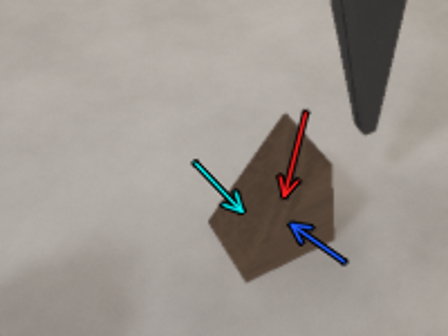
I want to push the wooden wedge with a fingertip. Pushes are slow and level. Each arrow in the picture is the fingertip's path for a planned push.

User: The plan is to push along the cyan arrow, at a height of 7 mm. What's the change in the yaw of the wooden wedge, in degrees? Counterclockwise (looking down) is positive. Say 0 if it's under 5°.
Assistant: 11
